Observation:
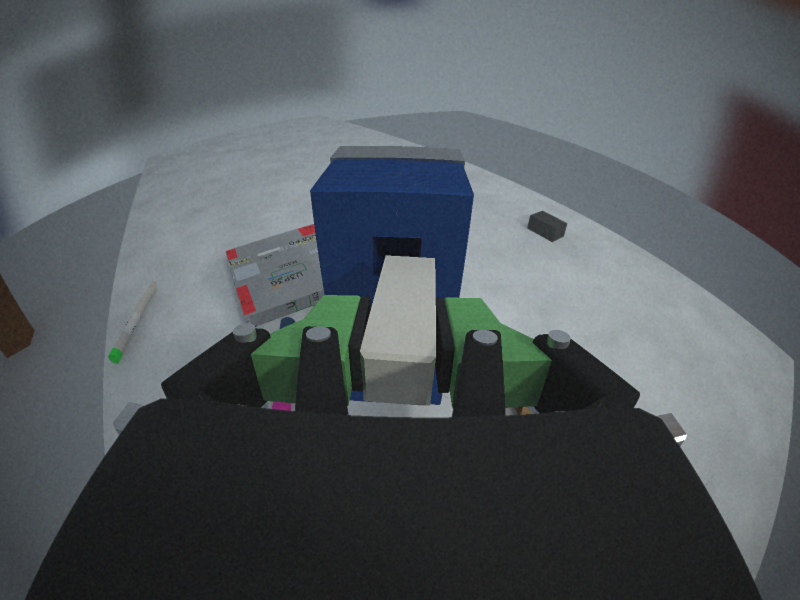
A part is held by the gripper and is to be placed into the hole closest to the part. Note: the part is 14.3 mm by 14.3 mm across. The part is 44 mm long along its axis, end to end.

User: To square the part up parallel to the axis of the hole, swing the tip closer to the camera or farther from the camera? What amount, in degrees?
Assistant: Closer, 7 degrees
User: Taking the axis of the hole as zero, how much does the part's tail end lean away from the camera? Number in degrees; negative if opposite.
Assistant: -7
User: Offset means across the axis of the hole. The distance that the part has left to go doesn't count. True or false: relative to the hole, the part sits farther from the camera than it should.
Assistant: True
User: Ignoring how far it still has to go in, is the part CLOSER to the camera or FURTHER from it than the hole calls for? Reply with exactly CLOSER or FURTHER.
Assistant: FURTHER
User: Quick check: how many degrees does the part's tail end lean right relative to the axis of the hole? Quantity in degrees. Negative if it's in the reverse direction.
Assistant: -2
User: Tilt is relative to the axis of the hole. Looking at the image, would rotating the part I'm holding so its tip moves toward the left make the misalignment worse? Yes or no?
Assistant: No
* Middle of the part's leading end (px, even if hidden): x=409, y=276
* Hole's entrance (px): x=396, y=257
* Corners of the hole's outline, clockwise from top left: x=372, y=236, x=421, y=238, x=419, y=278, x=373, y=276
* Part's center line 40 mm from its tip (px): x=398, y=370
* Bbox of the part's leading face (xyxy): [389, 257, 431, 295]
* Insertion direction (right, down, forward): [0.04, -0.64, 0.77]
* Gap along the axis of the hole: 7.6 mm
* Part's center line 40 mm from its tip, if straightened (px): x=404, y=386
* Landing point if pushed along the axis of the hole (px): x=410, y=262
